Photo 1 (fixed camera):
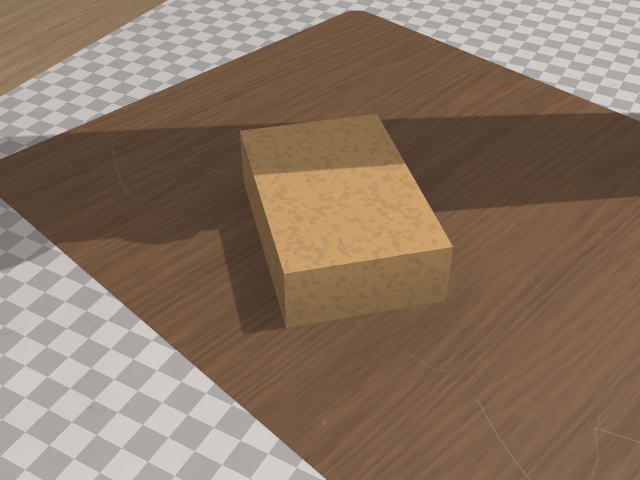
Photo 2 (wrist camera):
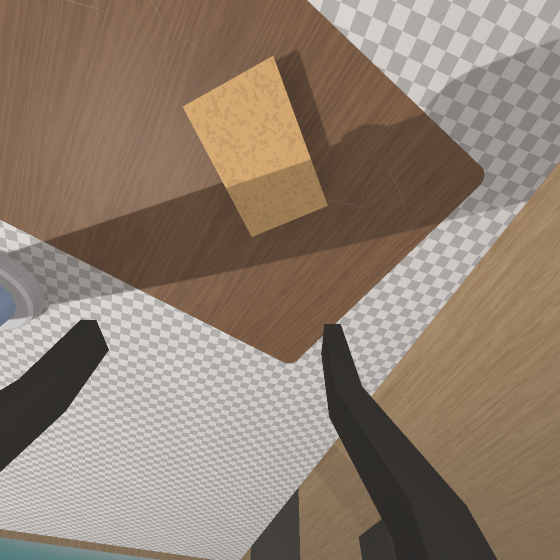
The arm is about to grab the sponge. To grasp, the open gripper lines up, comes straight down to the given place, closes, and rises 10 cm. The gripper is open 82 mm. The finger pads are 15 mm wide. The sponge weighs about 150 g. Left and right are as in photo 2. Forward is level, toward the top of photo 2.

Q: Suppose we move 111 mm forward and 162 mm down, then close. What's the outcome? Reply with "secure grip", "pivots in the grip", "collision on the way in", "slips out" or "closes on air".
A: closes on air
